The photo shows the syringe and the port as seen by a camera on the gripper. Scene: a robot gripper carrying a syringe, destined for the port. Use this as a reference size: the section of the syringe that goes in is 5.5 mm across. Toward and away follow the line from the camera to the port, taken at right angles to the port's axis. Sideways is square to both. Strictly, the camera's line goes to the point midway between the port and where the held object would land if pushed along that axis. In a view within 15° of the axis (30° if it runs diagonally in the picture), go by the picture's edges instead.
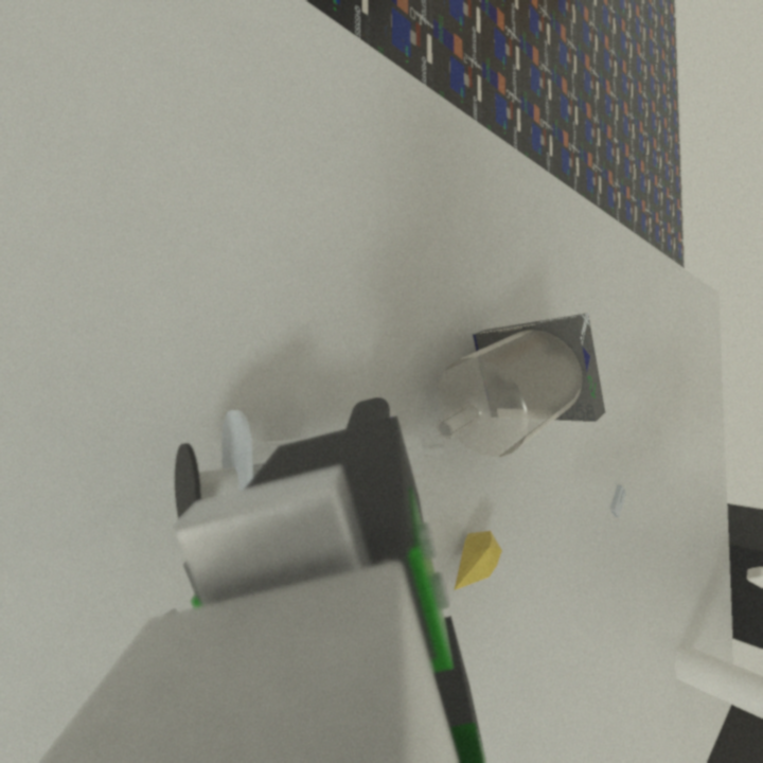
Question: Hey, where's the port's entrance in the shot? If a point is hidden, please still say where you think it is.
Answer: [444, 429]
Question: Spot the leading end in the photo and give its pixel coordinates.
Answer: [441, 448]
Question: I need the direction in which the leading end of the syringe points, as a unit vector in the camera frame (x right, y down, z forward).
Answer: [0.78, 0.00, 0.62]
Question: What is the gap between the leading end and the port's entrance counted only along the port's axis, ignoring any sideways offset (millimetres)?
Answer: 3.3
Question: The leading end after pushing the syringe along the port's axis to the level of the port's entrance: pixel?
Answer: [445, 445]
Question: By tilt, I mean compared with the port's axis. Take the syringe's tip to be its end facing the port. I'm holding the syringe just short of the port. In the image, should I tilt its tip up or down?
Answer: Up
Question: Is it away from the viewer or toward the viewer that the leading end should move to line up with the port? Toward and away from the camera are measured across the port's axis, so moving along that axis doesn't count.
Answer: toward
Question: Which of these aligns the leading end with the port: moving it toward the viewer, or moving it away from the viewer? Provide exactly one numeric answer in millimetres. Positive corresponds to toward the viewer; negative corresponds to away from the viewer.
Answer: 5.7
